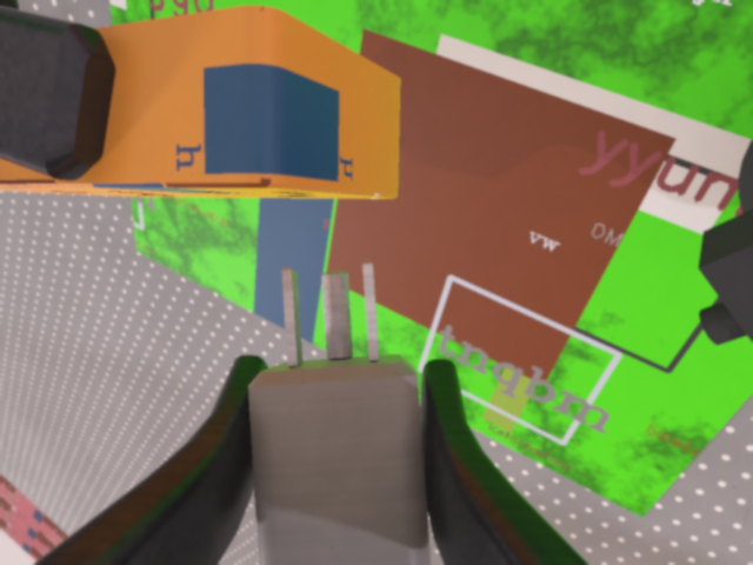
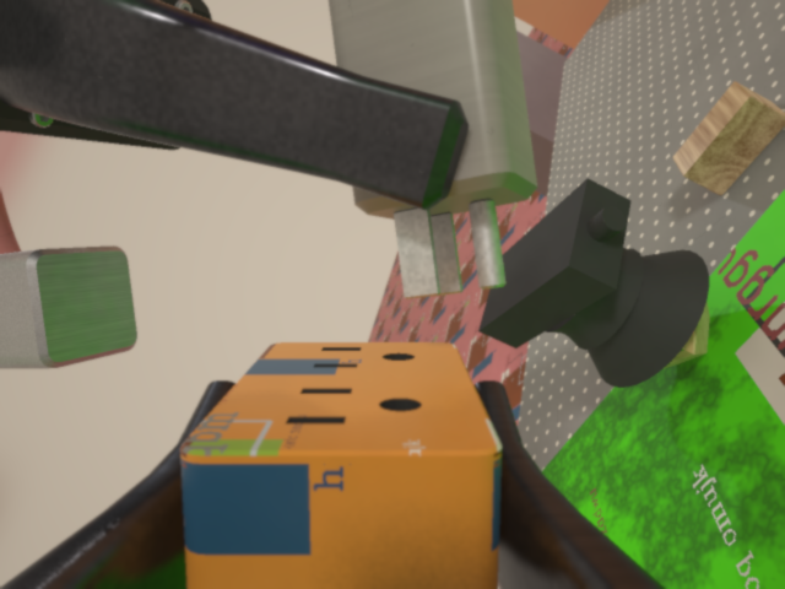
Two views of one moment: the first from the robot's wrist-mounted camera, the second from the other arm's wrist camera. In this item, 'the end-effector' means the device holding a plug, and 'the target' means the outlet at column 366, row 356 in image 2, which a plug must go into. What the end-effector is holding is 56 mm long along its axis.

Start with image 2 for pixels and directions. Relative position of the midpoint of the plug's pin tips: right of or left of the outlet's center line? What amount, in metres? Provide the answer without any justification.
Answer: right, 0.0173 m

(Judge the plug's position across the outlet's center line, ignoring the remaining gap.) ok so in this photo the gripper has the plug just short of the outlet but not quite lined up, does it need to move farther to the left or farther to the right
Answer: farther to the left

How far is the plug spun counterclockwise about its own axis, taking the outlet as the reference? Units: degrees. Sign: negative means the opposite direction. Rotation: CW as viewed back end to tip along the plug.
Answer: -24

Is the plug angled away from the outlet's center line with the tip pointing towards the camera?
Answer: yes

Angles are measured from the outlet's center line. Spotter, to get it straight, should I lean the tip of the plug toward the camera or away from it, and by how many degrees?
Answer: Away from the camera, 9°

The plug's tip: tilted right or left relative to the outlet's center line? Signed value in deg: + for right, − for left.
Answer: 8

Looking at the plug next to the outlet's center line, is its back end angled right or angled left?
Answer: left
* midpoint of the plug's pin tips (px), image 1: (331, 269)
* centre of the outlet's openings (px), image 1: (274, 194)
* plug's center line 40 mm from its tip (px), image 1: (347, 509)
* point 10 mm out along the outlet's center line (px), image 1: (274, 264)
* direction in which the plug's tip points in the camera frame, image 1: [-0.07, -1.00, 0.07]
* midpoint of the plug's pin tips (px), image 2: (461, 292)
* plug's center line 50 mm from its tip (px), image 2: (425, 21)
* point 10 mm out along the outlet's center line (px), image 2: (366, 303)
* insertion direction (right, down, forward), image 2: [0.00, 0.99, 0.14]
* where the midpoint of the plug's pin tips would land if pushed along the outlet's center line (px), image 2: (460, 356)
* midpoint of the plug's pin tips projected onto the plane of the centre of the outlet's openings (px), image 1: (332, 198)
